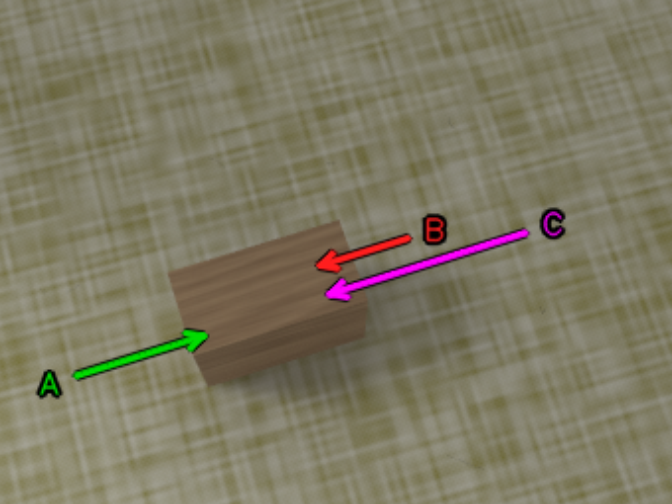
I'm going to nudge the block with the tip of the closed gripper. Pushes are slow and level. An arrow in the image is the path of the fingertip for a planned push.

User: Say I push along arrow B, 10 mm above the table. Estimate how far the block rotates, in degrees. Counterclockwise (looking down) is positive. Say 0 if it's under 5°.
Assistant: 14
